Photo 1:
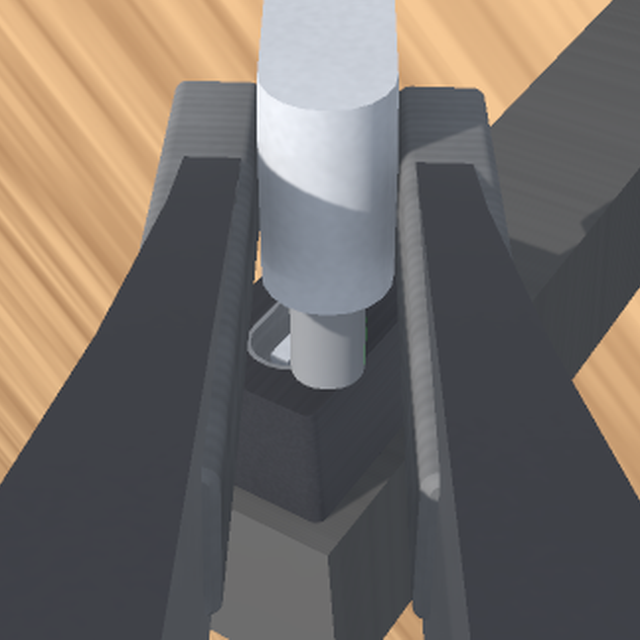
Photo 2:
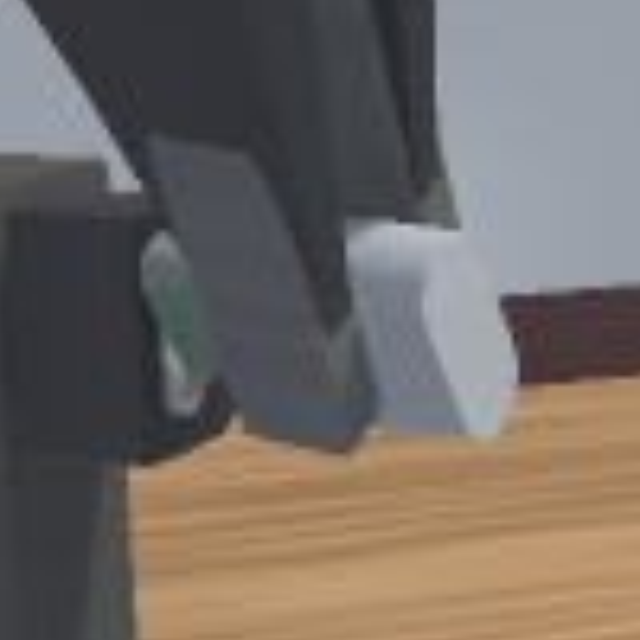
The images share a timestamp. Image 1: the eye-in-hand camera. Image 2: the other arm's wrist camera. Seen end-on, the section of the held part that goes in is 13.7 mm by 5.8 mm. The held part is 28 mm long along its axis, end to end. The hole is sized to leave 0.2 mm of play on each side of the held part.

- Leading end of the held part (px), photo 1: (328, 330)
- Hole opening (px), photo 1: (316, 311)
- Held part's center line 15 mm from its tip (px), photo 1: (328, 181)
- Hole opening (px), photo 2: (182, 330)
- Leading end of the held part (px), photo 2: (176, 304)
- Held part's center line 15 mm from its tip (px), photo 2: (331, 321)
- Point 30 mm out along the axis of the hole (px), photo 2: (502, 355)
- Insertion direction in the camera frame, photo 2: [-0.93, -0.07, 0.36]
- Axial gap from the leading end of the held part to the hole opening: 1.7 mm
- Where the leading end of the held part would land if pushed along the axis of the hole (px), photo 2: (158, 302)
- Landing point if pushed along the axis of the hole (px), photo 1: (329, 346)
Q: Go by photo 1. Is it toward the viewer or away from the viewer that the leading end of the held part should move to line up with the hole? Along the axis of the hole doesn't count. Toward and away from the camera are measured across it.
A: Away
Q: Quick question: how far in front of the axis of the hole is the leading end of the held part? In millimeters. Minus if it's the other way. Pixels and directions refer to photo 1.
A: 4.4
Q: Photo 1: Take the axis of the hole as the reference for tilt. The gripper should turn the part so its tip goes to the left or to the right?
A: So the tip goes to the right.
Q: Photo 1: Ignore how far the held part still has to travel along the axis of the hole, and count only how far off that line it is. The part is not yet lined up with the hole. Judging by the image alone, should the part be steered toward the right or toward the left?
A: Toward the left
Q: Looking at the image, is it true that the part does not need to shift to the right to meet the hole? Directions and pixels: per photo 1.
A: Yes
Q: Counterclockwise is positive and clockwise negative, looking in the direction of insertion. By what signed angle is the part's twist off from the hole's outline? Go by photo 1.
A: +33°
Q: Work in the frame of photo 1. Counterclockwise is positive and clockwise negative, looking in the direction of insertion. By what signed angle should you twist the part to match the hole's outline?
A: -33°
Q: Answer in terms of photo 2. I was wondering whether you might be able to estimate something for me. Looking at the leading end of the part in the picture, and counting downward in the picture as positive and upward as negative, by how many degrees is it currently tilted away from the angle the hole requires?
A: -2°
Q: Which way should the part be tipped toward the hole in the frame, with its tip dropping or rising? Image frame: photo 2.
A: dropping
